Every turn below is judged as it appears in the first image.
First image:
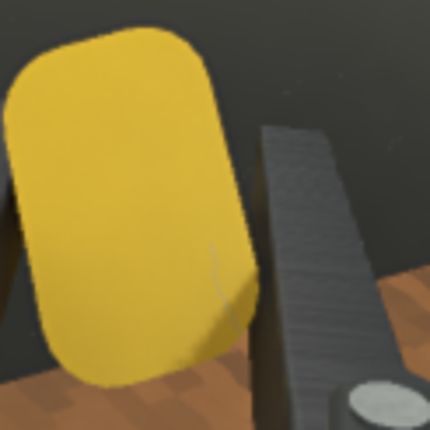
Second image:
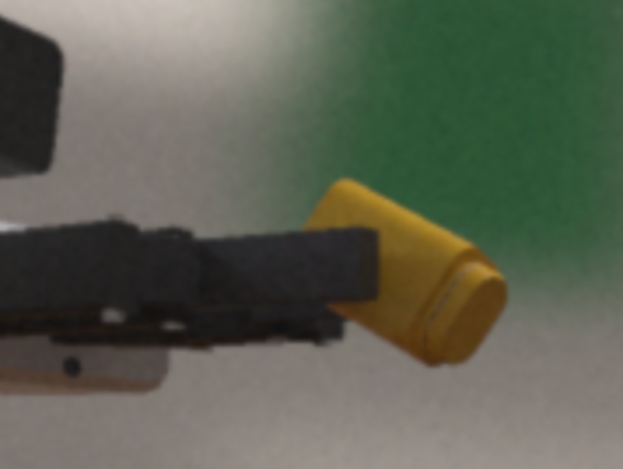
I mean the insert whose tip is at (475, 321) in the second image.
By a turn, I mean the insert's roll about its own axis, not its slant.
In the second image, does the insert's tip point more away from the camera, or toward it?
toward
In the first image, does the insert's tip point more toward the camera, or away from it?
away
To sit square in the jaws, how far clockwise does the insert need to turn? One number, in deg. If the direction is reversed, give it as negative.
+20
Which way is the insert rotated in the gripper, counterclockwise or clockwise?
counterclockwise
